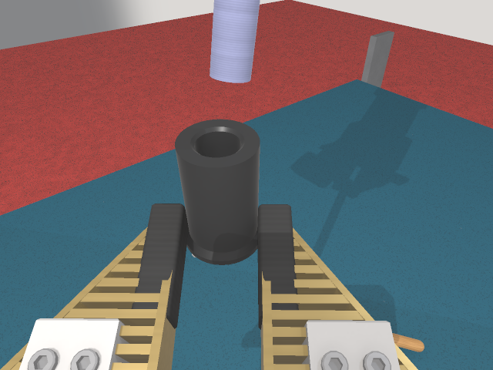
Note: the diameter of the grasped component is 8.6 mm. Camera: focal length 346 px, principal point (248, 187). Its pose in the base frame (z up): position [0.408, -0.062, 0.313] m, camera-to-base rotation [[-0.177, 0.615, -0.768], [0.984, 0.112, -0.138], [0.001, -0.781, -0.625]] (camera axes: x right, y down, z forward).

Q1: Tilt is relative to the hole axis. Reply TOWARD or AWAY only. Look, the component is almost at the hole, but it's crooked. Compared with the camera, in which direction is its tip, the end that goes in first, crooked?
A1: TOWARD
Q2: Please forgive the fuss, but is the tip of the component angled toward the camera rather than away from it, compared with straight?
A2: Yes
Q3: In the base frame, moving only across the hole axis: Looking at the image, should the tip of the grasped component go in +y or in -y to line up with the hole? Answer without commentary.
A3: -y
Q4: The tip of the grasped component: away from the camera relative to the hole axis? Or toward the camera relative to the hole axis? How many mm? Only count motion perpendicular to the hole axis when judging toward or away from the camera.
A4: 3 mm away
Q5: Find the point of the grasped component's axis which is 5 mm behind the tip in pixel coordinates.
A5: (232, 51)
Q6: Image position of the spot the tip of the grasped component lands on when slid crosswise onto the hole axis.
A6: (213, 83)
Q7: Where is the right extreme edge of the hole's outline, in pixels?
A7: (241, 140)
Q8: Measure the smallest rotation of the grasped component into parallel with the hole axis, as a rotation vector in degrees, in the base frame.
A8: [4, 12, 0]
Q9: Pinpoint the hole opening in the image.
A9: (217, 141)
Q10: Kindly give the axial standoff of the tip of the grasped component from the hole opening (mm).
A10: 14
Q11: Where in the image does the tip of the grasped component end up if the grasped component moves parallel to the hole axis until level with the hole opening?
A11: (232, 134)
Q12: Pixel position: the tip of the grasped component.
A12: (230, 77)
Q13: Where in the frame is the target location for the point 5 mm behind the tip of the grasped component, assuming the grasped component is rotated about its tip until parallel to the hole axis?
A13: (229, 53)
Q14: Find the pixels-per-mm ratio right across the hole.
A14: 4.4
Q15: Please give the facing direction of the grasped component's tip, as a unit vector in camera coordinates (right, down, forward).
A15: [-0.12, 0.86, 0.50]
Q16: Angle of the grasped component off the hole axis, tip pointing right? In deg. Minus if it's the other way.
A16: -7
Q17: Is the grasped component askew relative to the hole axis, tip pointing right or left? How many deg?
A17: 7 degrees left
